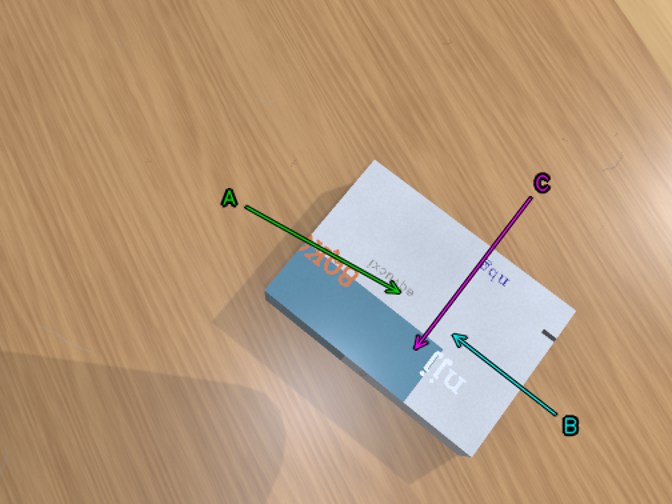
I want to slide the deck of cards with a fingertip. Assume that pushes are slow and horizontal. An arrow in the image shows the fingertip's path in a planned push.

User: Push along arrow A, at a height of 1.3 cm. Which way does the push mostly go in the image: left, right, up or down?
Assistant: right

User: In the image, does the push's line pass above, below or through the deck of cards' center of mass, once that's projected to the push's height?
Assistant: Through it

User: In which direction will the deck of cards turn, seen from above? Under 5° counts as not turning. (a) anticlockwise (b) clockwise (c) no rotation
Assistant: c
